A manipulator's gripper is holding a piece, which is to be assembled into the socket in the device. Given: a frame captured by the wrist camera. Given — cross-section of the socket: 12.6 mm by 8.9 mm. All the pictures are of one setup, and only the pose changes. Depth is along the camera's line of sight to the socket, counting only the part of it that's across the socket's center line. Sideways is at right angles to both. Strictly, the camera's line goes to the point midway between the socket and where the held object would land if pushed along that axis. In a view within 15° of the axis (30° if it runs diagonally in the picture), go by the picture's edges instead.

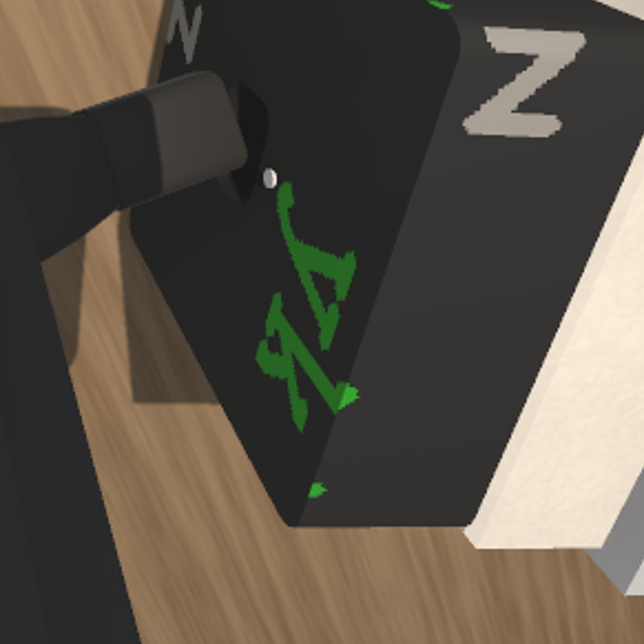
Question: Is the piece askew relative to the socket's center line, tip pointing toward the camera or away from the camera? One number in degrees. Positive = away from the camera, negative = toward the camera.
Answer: 4.3
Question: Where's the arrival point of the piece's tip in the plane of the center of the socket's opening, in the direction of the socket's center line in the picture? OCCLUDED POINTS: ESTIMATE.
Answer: [235, 118]

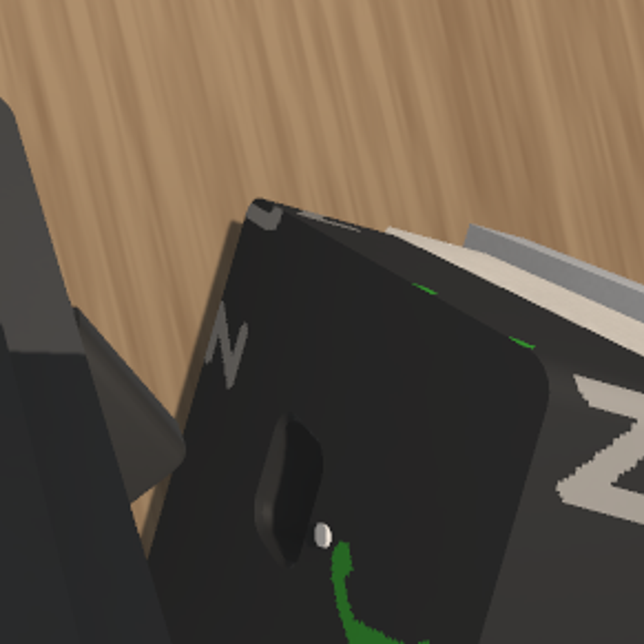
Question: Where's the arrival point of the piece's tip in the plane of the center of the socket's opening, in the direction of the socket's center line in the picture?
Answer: [278, 507]
